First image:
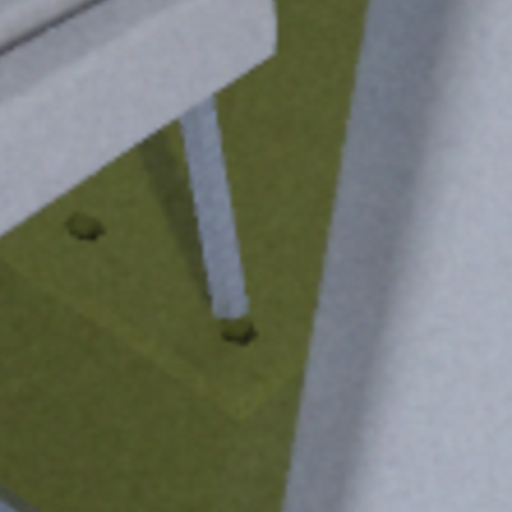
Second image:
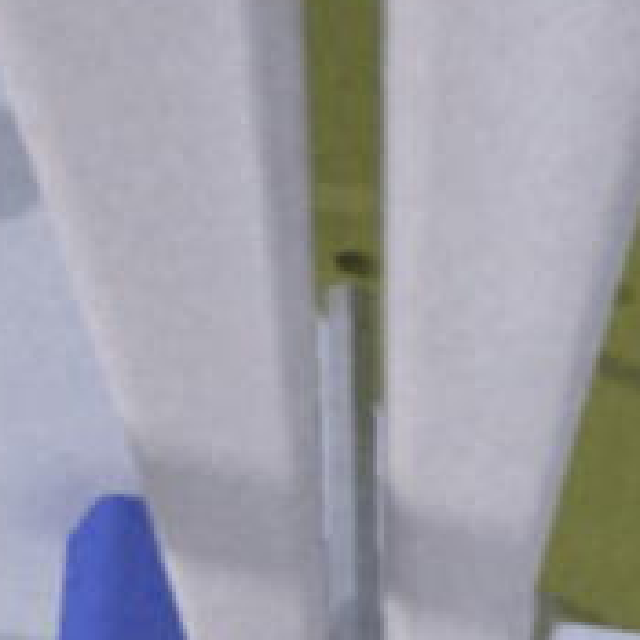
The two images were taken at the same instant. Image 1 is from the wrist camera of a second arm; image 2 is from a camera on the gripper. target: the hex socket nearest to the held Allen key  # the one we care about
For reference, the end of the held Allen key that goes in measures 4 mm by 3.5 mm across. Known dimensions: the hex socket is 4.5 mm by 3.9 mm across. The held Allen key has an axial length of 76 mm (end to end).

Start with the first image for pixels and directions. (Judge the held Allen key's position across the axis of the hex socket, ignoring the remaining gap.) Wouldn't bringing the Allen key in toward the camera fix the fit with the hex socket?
No
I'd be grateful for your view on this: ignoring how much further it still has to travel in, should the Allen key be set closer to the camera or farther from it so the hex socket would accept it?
farther
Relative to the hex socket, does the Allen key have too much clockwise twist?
Yes.
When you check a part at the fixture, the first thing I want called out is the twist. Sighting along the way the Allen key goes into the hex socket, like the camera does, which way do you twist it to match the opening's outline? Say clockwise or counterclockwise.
counterclockwise
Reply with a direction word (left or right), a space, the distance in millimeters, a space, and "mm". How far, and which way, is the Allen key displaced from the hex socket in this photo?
left 1.2 mm
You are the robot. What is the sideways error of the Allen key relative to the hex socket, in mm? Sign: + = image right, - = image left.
-1.2 mm
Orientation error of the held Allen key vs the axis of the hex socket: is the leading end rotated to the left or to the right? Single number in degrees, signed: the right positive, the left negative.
20.3
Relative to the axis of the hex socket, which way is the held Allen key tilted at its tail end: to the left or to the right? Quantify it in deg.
Left, 20.3°
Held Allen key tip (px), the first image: (230, 309)
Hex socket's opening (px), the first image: (236, 330)
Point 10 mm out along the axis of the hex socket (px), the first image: (258, 258)
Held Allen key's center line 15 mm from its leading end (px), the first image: (210, 191)
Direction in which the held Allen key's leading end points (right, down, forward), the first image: [0.12, 0.68, 0.72]
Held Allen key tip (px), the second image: (349, 295)
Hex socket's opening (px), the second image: (358, 265)
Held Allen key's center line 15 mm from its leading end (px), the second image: (353, 458)
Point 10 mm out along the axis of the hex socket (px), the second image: (326, 382)
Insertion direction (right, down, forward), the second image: [0.22, -0.94, 0.24]
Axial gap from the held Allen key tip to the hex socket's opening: 0.0034 m
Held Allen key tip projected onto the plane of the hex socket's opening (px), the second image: (360, 256)
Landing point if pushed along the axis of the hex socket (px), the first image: (223, 333)
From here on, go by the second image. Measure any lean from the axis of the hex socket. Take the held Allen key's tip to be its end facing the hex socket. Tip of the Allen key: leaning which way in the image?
Left
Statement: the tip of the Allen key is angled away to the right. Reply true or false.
false
